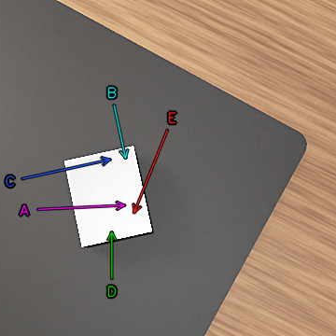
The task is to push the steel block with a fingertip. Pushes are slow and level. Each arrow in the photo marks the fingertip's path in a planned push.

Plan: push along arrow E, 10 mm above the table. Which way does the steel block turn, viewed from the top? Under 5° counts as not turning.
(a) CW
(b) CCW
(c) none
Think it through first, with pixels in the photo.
The push goes from [167, 129] to [134, 212].
In the photo, it goes mostly down.
The center of mass is at [110, 198].
The push's line passes right of the center of mass.
Pushing down, right of the center of mass, turns it clockwise.
Answer: a
